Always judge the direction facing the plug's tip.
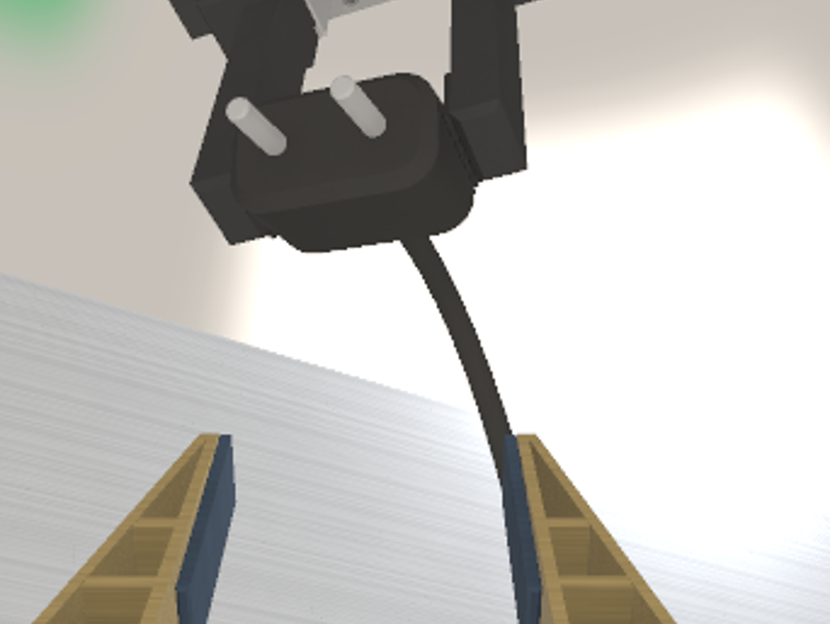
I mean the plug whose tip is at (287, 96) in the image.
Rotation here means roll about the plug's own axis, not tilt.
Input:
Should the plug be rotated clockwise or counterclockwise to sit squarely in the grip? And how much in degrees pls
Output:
Counterclockwise, 5 deg
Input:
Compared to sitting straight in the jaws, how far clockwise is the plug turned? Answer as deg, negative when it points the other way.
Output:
5
